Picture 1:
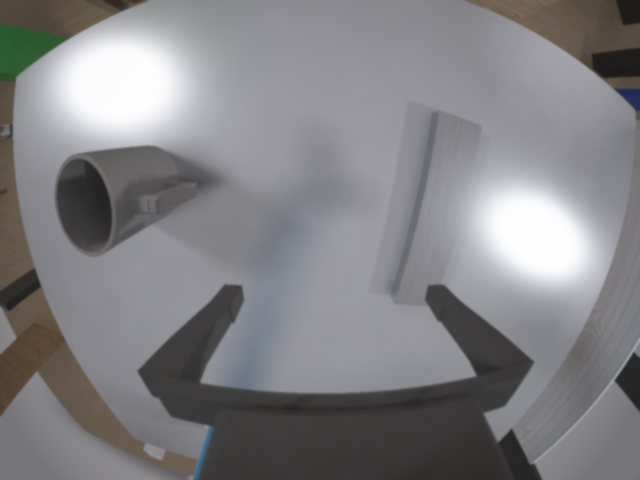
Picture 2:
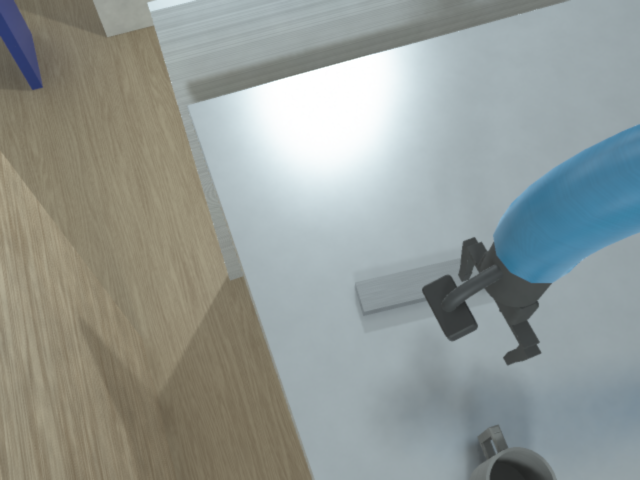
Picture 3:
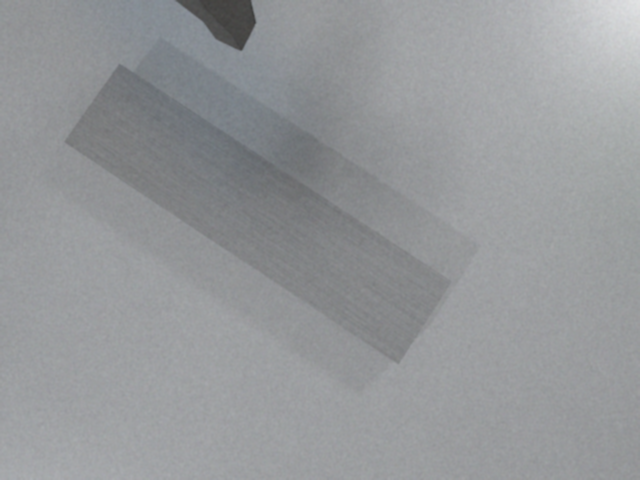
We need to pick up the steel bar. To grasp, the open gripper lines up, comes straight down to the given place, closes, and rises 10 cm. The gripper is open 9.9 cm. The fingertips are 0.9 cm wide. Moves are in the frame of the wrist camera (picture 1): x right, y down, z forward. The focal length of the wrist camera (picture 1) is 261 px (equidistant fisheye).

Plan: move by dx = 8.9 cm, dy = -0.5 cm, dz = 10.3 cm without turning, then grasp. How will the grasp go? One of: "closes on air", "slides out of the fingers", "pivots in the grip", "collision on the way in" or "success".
pivots in the grip
